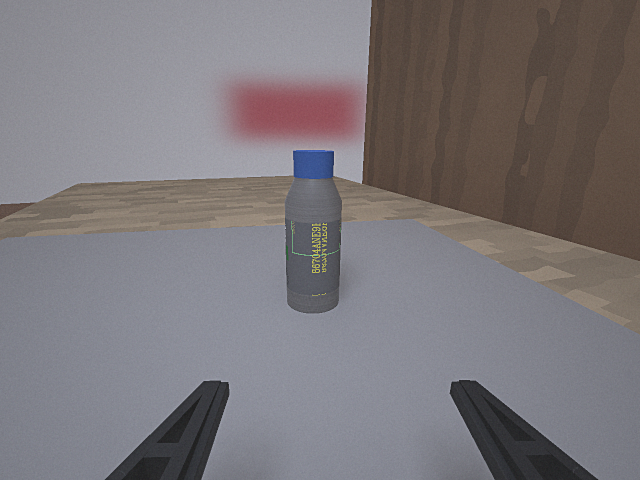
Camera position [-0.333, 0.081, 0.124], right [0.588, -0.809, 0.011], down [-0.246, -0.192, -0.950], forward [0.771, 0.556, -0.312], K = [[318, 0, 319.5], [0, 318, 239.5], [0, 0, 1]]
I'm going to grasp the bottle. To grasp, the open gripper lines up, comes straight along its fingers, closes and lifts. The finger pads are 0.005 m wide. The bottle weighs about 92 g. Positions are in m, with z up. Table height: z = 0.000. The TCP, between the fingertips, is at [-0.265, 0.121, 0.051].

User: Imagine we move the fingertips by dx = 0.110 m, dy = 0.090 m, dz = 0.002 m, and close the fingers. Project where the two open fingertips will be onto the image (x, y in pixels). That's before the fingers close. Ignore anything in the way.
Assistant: [270, 238] and [363, 239]

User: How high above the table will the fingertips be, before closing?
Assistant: 0.052 m

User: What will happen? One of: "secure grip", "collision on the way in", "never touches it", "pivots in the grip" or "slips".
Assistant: secure grip

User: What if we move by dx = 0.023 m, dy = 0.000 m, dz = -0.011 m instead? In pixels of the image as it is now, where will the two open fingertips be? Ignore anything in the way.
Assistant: [281, 374] and [462, 374]

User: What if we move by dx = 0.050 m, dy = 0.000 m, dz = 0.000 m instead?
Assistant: [324, 316] and [481, 316]
